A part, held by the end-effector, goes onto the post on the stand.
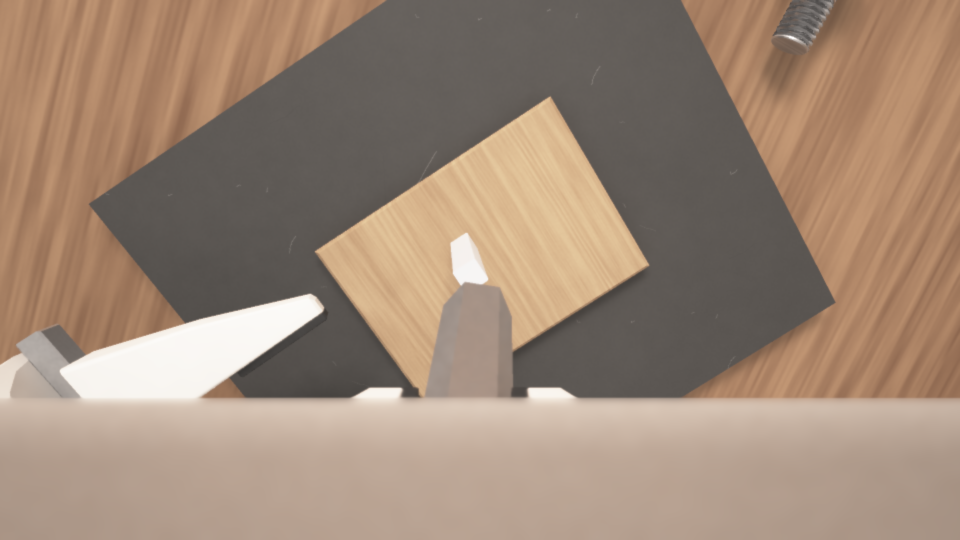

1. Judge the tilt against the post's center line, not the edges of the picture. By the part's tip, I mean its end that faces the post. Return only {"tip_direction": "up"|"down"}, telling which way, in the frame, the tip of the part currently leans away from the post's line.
{"tip_direction": "up"}
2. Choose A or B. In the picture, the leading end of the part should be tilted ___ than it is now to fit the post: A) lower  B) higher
A
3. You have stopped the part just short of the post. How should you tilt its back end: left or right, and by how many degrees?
Right, 6°
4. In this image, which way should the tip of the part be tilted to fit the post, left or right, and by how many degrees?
Left, 6 degrees
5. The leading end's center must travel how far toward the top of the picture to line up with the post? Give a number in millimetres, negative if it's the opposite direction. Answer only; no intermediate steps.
0
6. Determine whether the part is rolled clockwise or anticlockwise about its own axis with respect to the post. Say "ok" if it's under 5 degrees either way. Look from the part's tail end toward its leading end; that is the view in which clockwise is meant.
clockwise
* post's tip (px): [470, 276]
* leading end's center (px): [477, 310]
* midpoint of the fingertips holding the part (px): [465, 412]
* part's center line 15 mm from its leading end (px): [473, 353]
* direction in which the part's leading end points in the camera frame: [0.04, -0.43, 0.90]
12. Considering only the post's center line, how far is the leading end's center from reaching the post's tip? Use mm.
Unclear when looking along the axis: about 27 to 42 mm. A side view would help.
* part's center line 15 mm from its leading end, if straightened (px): [483, 334]
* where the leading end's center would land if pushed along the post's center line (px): [470, 276]
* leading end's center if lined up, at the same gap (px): [478, 309]
